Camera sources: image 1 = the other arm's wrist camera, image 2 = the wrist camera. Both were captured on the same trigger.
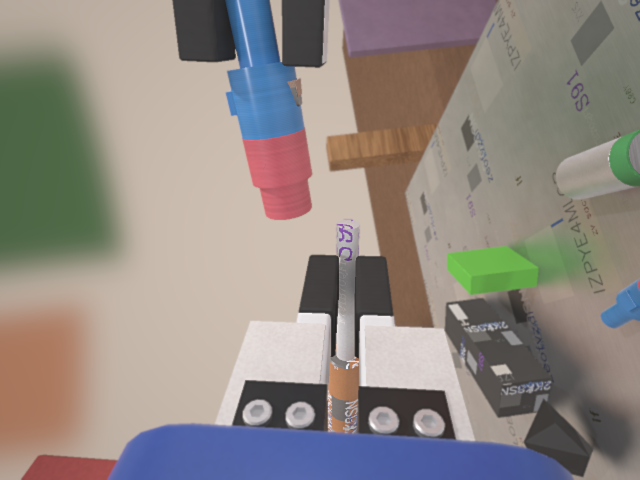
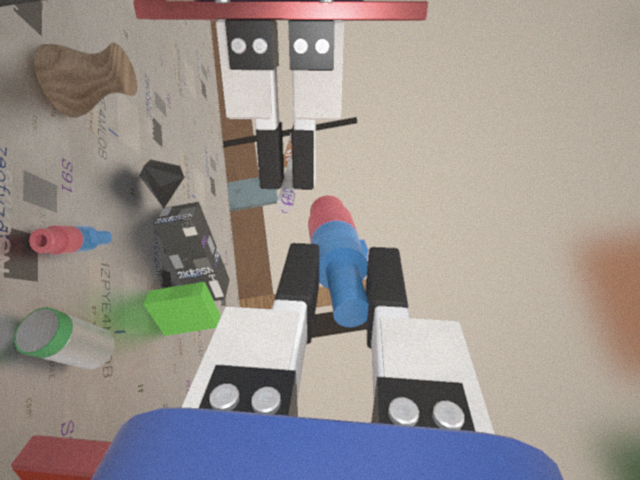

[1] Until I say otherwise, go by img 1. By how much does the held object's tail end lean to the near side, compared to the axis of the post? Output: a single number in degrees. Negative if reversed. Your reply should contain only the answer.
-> -1

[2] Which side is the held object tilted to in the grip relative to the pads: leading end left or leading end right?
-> right

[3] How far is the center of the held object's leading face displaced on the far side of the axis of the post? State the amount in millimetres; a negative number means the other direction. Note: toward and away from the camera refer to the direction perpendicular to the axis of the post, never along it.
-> 1.7

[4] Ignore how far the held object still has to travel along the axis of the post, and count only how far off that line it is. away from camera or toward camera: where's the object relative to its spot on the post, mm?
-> away from camera, 1.7 mm

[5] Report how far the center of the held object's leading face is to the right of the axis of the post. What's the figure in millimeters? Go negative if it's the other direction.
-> -18.3

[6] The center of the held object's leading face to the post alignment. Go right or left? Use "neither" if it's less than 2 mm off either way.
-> right

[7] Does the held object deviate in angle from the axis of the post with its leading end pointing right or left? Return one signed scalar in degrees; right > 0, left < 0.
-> 7

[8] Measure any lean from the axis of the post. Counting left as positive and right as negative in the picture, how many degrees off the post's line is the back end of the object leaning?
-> 7°
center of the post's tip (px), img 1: (348, 224)
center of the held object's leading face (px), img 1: (288, 210)
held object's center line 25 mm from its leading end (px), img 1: (272, 129)
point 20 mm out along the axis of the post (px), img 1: (349, 160)
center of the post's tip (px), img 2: (284, 205)
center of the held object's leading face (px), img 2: (327, 210)
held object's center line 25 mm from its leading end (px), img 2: (335, 242)
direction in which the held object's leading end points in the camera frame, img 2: [-0.10, -0.54, 0.84]
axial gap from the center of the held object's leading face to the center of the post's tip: 4.2 mm
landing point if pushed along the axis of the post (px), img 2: (327, 206)
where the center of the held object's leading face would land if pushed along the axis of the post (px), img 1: (289, 223)
